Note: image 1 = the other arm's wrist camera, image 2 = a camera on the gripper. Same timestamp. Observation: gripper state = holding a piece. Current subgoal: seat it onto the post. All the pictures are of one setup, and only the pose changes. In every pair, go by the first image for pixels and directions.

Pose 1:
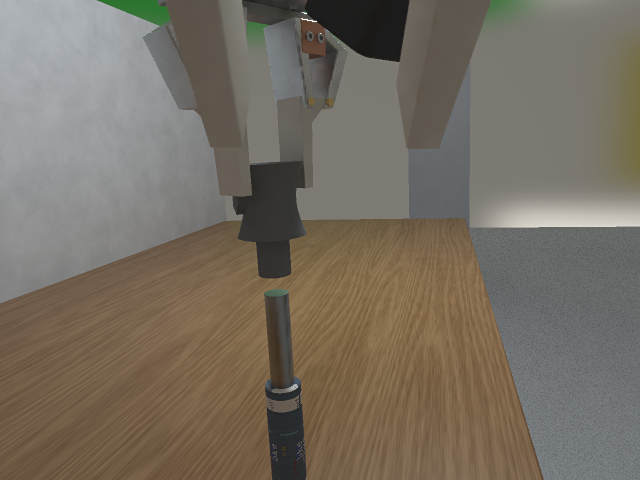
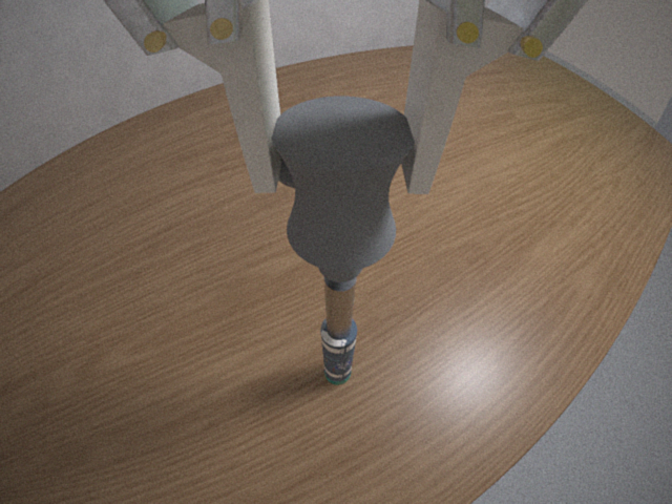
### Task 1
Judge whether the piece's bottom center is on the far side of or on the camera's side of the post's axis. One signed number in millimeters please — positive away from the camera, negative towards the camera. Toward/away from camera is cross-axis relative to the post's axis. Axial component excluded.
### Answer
0.0

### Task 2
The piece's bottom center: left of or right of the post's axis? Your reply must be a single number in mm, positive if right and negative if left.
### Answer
0.0

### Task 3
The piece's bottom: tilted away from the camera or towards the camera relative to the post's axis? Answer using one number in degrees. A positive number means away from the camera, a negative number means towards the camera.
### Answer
0

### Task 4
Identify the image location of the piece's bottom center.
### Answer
x=275, y=274

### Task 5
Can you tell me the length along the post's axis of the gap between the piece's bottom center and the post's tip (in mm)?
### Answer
10.9 mm

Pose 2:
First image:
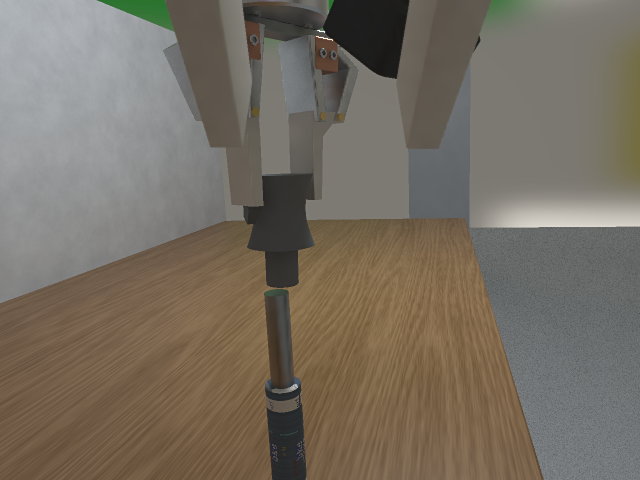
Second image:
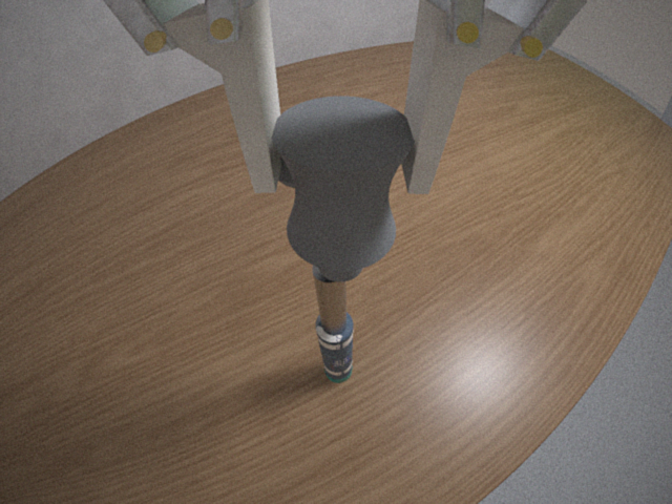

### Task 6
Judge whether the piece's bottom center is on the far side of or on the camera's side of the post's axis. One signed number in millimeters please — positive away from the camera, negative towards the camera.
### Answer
2.9

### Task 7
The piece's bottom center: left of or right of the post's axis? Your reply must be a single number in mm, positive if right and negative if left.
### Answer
3.9

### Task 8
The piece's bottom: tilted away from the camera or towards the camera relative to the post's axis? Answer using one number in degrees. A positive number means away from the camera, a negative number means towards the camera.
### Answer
-1

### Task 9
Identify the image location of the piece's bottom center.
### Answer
x=282, y=283

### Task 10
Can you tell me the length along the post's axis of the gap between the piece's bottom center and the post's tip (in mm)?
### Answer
4.2 mm

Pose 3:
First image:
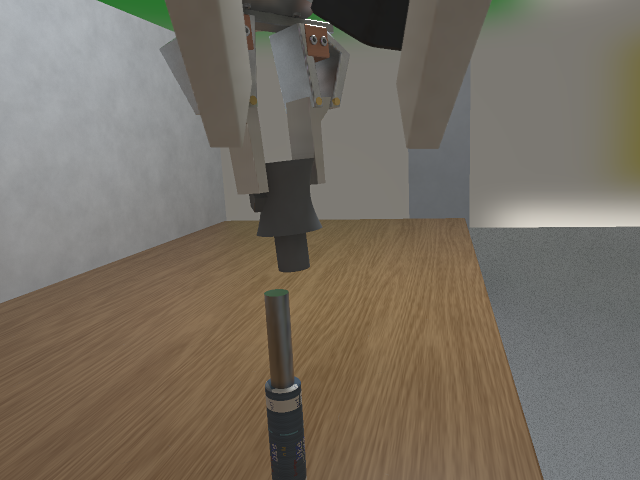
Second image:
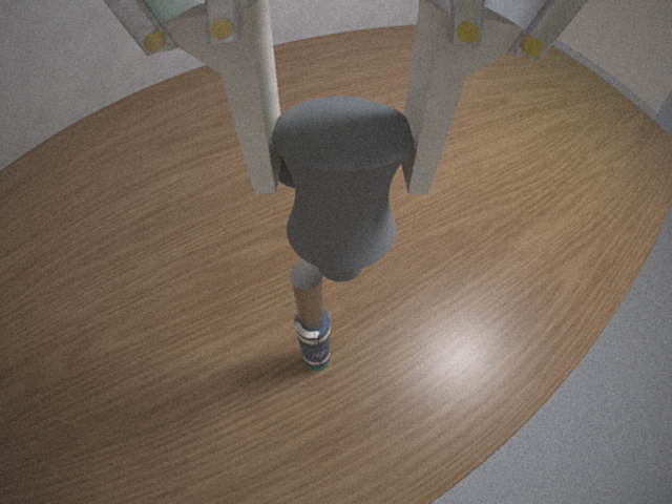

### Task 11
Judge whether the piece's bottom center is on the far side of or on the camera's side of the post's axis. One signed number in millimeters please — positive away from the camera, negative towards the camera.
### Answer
9.0

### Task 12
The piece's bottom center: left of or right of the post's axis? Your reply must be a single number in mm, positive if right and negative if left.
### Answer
11.2

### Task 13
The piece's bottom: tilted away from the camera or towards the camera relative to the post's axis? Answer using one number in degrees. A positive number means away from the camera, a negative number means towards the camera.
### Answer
-3

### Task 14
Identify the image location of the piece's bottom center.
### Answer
x=294, y=268

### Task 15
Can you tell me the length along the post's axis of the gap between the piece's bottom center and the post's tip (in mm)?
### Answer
11.0 mm
